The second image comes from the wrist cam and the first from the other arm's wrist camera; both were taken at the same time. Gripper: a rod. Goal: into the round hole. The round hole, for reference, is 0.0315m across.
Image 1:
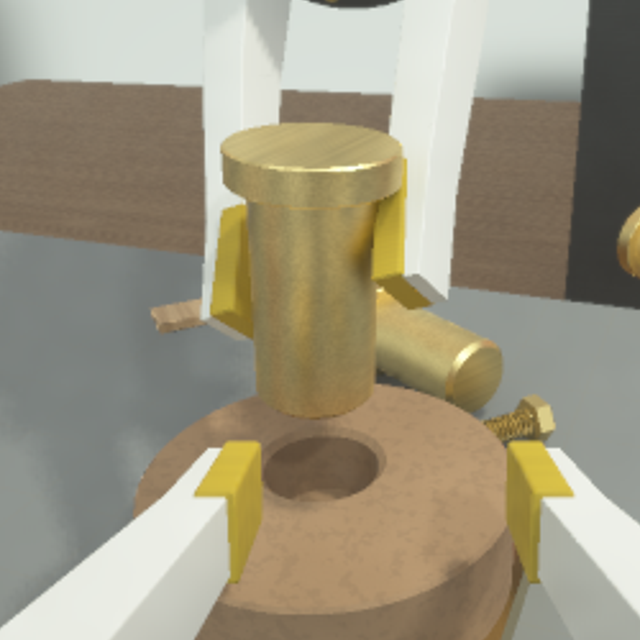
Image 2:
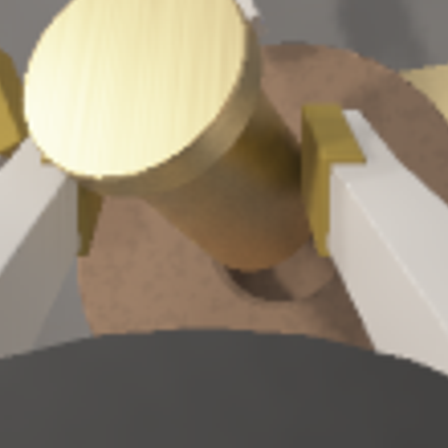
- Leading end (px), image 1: [315, 391]
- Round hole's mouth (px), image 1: [320, 461]
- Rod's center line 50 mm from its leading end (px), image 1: [313, 203]
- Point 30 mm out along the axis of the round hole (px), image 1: [312, 363]
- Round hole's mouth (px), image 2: [280, 233]
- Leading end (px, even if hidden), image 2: [258, 204]
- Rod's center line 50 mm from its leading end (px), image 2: [164, 101]
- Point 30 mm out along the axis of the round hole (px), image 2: [245, 183]
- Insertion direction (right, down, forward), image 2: [0.31, 0.52, 0.79]
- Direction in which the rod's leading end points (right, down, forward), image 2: [0.38, 0.50, 0.78]
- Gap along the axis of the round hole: 21.2 mm
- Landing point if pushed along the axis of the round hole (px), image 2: [282, 237]
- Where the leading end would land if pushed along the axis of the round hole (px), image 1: [321, 459]

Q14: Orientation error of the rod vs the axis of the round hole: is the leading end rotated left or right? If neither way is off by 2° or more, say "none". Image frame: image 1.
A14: Left

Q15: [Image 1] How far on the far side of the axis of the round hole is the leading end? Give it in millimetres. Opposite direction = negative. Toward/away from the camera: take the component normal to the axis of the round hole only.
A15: 1.2

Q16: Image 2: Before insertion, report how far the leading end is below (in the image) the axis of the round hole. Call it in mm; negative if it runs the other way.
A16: 1.2
